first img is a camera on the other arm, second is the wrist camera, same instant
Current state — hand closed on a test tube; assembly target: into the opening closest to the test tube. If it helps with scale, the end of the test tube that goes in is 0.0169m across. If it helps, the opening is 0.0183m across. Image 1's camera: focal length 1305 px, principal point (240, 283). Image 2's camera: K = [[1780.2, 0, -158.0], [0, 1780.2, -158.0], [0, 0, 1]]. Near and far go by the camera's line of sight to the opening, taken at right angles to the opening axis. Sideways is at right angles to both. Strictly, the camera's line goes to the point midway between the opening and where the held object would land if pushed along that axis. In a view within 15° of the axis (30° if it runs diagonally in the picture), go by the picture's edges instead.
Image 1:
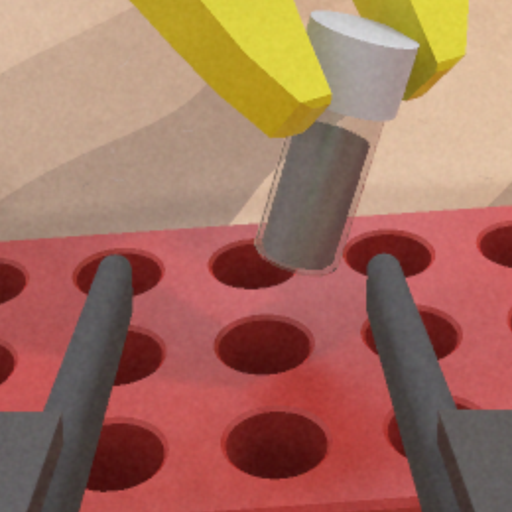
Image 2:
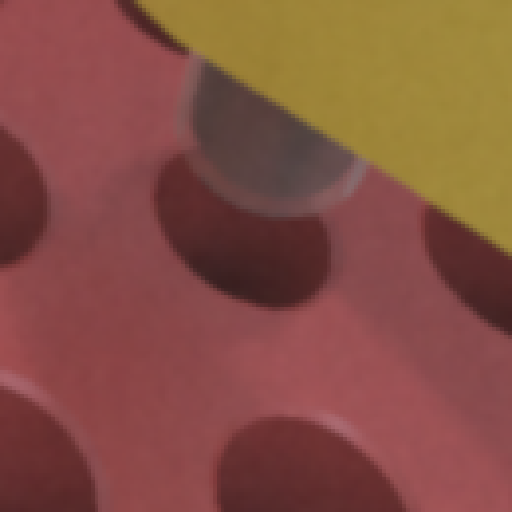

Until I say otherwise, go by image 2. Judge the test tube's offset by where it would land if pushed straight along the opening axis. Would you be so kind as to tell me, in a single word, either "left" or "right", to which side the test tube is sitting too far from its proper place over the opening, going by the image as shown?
left

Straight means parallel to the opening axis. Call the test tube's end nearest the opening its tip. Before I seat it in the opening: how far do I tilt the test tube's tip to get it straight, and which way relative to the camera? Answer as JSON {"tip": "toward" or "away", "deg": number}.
{"tip": "toward", "deg": 19}

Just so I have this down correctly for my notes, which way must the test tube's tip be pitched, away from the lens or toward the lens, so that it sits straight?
Toward

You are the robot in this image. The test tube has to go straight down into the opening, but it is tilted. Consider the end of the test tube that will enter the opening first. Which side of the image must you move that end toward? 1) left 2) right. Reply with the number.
1

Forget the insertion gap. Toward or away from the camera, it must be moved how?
Away from the camera
